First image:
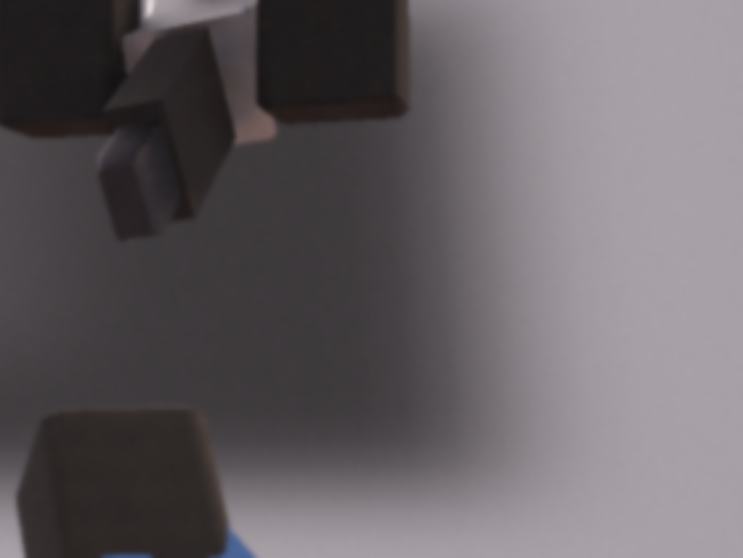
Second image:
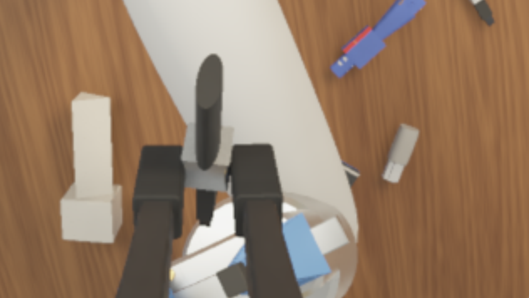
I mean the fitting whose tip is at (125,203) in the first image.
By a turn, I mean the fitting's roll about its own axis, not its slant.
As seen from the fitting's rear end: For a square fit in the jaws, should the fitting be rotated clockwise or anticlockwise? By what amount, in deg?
Anticlockwise, 8°

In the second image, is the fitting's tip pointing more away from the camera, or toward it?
Away

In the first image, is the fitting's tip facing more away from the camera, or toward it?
Toward

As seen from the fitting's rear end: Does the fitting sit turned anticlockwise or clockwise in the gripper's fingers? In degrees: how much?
Clockwise, 8°
